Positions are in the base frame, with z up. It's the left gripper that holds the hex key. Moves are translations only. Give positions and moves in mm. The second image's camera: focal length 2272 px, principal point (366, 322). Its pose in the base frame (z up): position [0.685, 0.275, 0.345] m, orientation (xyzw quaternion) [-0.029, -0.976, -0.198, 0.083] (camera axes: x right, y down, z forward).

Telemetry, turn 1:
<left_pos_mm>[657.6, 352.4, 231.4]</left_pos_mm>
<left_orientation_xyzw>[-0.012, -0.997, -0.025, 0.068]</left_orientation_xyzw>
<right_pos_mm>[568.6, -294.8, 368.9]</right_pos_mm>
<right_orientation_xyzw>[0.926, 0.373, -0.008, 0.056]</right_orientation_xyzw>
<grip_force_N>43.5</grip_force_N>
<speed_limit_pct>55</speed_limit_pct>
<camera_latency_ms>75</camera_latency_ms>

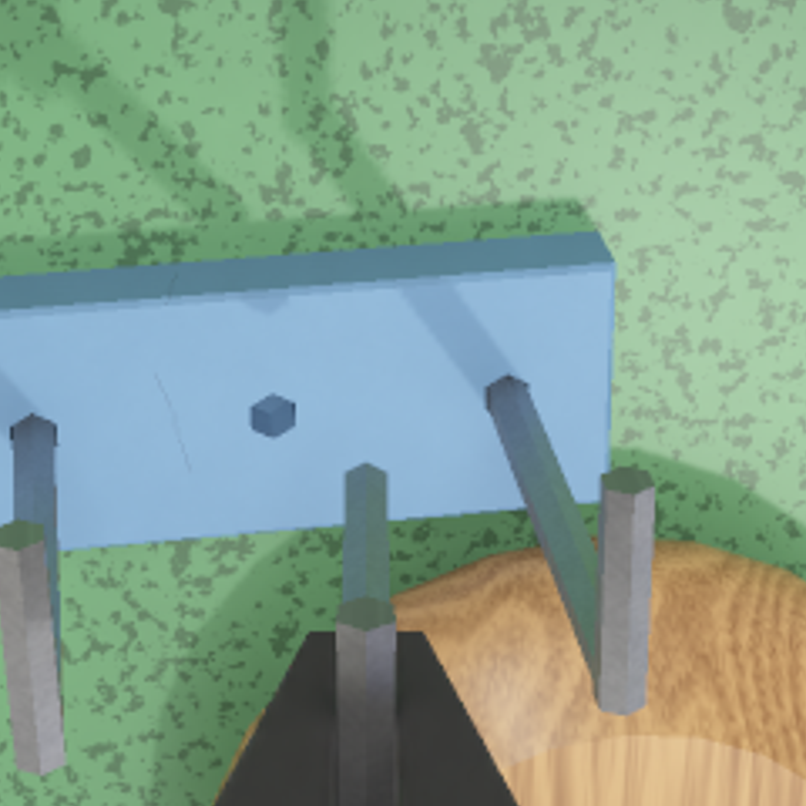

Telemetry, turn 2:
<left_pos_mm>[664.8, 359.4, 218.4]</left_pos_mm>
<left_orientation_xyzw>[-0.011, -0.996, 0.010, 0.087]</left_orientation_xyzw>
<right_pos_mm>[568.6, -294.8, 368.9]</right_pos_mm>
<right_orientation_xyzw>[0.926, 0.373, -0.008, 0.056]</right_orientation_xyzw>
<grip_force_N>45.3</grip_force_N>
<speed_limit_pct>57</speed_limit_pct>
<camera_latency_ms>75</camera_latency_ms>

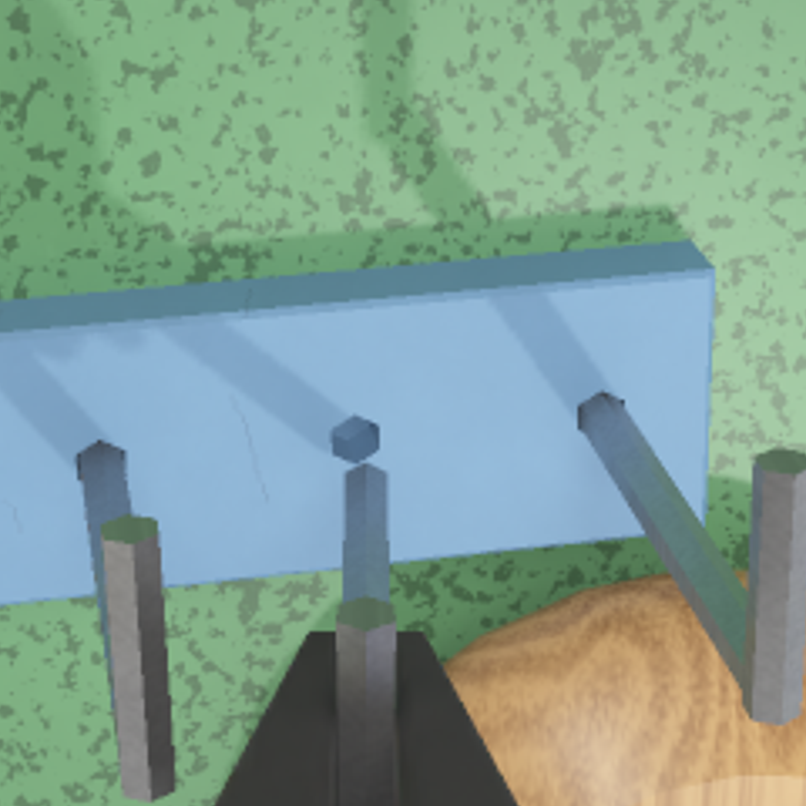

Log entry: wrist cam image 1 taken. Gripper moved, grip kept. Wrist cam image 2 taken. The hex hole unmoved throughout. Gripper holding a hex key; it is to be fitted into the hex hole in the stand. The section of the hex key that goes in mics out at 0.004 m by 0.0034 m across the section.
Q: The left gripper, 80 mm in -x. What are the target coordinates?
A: [584.8, 359.4, 218.4]
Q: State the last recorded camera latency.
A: 75 ms
